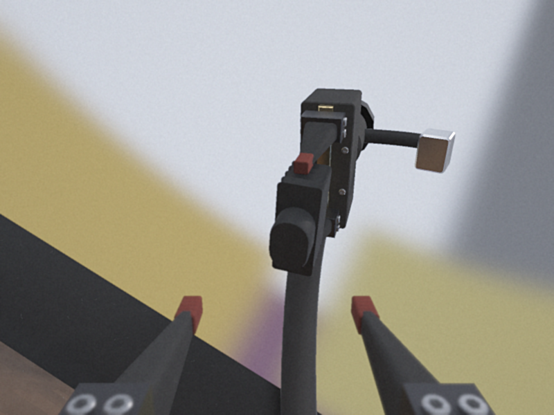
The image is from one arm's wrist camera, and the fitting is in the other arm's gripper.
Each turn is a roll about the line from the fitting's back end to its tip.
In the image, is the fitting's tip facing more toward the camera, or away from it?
Toward
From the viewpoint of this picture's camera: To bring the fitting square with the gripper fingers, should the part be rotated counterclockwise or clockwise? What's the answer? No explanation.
Counterclockwise
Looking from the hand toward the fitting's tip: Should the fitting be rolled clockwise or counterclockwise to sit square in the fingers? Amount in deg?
Clockwise, 5 deg
